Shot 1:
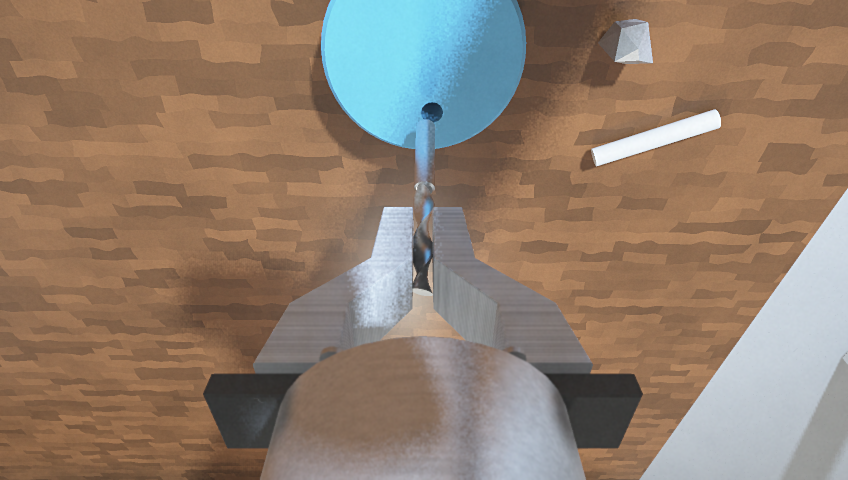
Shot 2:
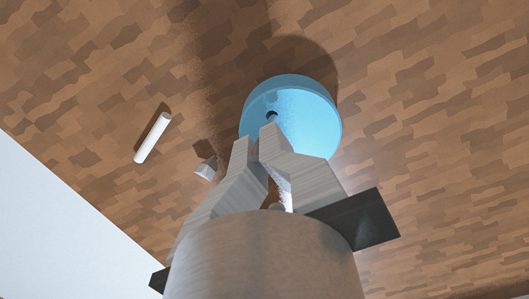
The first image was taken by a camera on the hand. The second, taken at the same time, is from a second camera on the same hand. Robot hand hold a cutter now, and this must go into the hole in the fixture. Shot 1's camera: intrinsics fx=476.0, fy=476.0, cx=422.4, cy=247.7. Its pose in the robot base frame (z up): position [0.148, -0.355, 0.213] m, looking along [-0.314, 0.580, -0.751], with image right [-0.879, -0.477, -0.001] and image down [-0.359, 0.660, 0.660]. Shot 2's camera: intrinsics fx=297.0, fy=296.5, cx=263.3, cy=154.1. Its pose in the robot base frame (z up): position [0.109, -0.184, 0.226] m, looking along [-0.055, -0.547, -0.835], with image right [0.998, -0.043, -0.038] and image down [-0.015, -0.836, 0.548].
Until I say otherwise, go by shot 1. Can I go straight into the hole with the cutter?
No. Tilt the cutter's tail end 14° to the near side, pivoting on its leading end. Move the cutter 0.0026 m right and 0.0009 m to the near side. Then slide it straight in.
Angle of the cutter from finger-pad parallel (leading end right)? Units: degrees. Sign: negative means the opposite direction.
+1
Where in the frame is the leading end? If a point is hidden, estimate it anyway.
(425, 125)
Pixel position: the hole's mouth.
(431, 112)
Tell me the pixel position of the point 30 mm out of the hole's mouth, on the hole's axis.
(433, 149)
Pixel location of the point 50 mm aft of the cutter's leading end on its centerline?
(423, 224)
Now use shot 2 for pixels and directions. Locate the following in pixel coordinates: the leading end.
(274, 119)
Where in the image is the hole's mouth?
(271, 116)
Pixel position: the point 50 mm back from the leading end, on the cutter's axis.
(263, 141)
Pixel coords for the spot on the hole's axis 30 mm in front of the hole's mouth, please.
(271, 136)
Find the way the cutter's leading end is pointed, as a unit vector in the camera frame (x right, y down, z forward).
[0.15, -0.35, 0.93]
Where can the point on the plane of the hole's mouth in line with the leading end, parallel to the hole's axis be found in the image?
(274, 113)
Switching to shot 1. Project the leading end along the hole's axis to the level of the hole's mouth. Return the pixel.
(425, 114)
